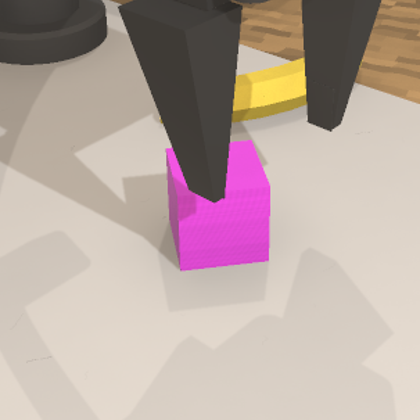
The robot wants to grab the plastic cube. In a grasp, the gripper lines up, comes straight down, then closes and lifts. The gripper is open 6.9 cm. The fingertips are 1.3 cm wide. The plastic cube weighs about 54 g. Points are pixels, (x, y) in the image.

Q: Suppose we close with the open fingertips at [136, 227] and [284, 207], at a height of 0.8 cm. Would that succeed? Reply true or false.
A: true
